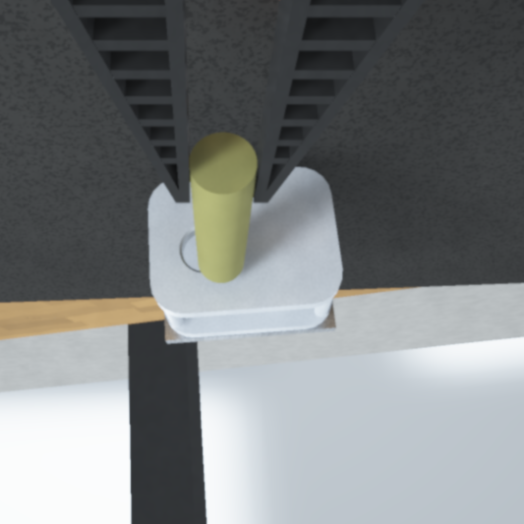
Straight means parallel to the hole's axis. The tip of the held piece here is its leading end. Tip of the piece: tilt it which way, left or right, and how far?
3° to the right

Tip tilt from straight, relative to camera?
2° away from the camera.

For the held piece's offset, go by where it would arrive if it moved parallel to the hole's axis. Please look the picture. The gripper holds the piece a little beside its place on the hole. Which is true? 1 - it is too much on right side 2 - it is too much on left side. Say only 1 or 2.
1

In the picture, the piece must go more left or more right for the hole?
More left

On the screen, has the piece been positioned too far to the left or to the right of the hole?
It has been positioned too far to the right.

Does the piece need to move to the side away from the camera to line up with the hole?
Yes

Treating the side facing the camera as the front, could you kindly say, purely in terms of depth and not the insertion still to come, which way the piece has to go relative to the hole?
Toward the back
